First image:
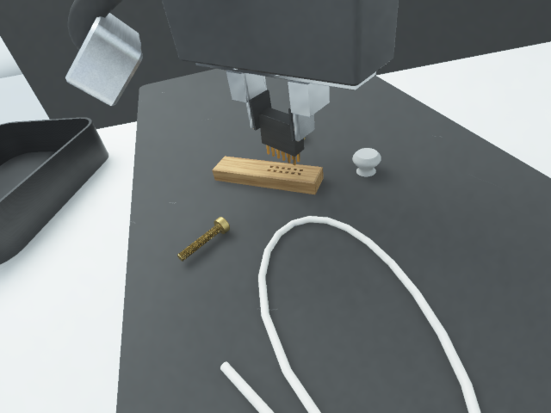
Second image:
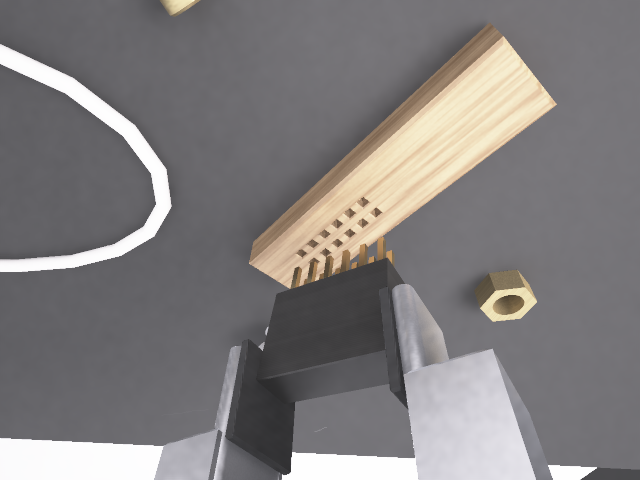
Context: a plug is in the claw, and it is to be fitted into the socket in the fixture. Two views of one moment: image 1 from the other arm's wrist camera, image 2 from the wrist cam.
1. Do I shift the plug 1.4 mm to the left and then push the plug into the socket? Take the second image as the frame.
Not yet. Swing the plug's rear end 6 deg to the right, pivoting on its leading end. Turn it 17 deg anticlockwise, as seen from its rear end. Then make that move, and slide it straight in.
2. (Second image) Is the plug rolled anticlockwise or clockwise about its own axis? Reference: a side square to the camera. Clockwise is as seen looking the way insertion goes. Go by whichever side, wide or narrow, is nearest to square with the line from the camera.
anticlockwise
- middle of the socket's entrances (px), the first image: [285, 170]
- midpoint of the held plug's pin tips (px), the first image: [283, 157]
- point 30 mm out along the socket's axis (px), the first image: [280, 136]
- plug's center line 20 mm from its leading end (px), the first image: [281, 135]
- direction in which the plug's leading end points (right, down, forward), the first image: [0.07, 0.71, 0.70]
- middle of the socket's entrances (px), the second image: [337, 234]
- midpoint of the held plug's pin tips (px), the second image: [342, 261]
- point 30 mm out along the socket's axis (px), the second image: [338, 315]
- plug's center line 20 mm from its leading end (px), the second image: [336, 321]
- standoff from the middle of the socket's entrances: 10.8 mm
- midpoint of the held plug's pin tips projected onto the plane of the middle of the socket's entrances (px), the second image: [342, 235]
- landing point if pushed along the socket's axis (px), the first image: [284, 169]
